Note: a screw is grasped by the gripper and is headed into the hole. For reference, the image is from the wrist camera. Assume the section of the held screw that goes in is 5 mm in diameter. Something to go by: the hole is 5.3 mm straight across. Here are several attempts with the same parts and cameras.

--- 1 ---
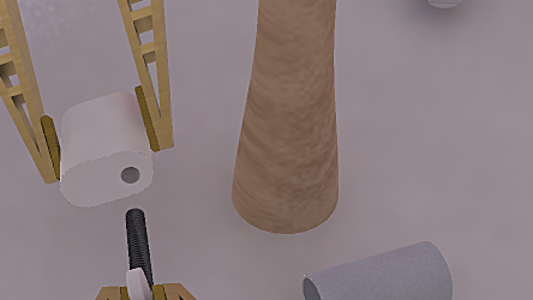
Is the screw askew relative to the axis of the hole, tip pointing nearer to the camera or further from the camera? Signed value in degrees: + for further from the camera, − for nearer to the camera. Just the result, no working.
0

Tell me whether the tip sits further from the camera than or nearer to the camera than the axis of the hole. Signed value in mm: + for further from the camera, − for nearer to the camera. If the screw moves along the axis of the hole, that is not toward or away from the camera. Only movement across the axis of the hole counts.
0.0
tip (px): x=134, y=215
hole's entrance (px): x=130, y=175
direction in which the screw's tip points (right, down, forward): [-0.03, -0.60, 0.80]

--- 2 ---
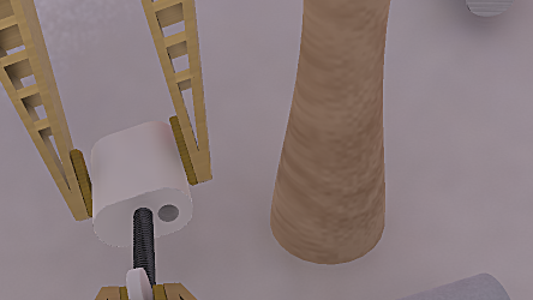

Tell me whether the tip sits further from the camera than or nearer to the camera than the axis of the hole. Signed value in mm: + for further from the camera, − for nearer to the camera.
-1.7
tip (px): x=143, y=214
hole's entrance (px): x=168, y=213
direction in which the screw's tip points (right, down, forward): [0.03, -0.61, 0.79]

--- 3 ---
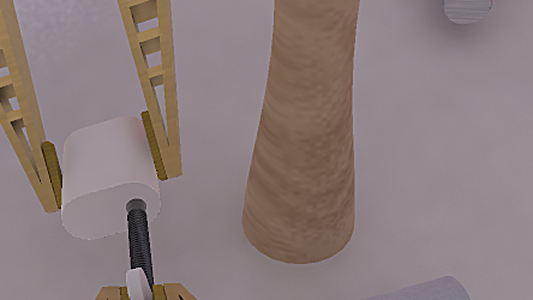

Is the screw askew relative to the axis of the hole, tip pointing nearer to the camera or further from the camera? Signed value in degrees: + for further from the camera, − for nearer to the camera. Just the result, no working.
0

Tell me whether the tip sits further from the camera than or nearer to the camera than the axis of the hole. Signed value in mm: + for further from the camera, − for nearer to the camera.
0.0
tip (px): x=136, y=215
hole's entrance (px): x=136, y=207
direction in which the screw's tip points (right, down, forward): [-0.02, -0.60, 0.80]

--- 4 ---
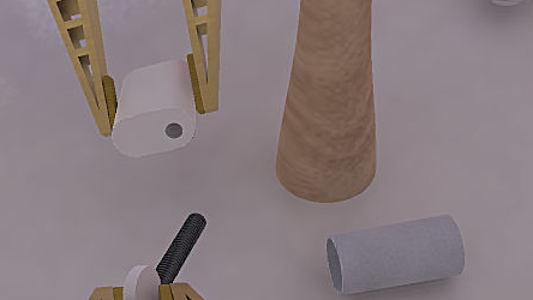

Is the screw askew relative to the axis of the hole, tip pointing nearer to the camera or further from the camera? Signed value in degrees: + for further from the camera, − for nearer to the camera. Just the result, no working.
0

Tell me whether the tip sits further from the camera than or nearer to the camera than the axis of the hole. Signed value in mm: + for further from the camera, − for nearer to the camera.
-4.0
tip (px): x=197, y=220
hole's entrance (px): x=174, y=130
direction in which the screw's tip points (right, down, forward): [0.41, -0.56, 0.72]

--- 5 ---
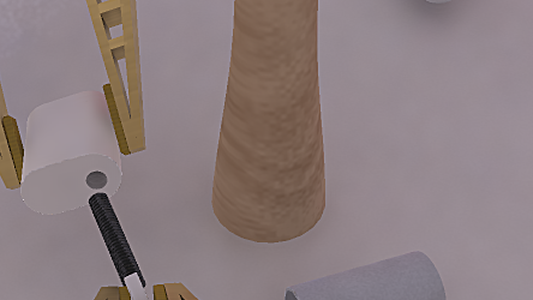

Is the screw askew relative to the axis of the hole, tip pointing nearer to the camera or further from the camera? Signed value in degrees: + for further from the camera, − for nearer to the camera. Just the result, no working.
-13

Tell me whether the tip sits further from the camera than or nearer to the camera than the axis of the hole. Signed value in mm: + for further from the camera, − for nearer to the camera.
1.2
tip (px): x=97, y=199
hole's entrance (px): x=96, y=180
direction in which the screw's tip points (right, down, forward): [-0.31, -0.73, 0.61]

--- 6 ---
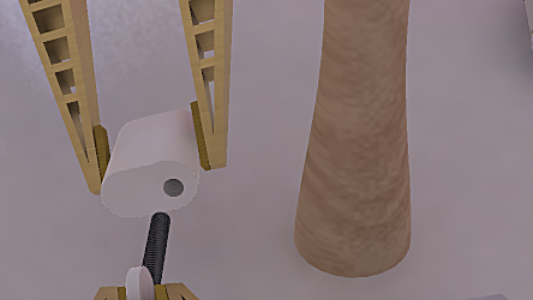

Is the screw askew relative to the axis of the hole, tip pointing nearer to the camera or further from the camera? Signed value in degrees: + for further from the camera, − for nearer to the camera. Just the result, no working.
-4

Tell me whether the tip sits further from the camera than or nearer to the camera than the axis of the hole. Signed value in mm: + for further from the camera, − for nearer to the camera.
3.9
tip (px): x=161, y=219
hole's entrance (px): x=173, y=187
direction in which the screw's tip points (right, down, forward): [0.16, -0.57, 0.81]

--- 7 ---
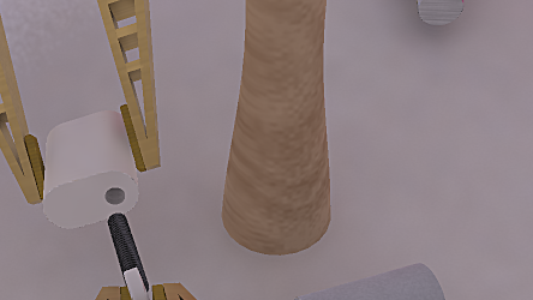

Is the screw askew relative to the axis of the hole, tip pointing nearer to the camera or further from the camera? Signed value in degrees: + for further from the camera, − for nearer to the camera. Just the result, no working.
1

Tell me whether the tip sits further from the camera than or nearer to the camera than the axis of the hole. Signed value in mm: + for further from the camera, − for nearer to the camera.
0.0
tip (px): x=117, y=220
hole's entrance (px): x=115, y=196
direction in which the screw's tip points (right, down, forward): [-0.16, -0.57, 0.81]

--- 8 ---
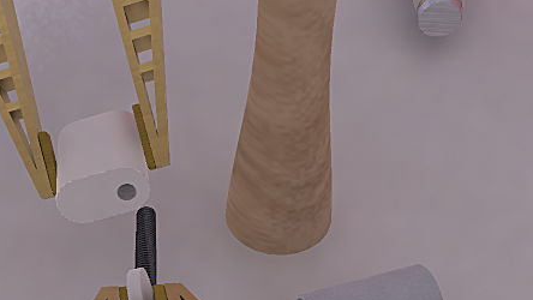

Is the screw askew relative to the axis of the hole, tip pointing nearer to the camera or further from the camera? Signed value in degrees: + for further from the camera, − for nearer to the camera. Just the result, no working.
-2

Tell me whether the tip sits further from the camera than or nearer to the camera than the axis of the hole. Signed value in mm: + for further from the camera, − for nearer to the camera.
-3.6
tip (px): x=146, y=214
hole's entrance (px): x=126, y=192
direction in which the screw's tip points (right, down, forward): [0.05, -0.62, 0.79]
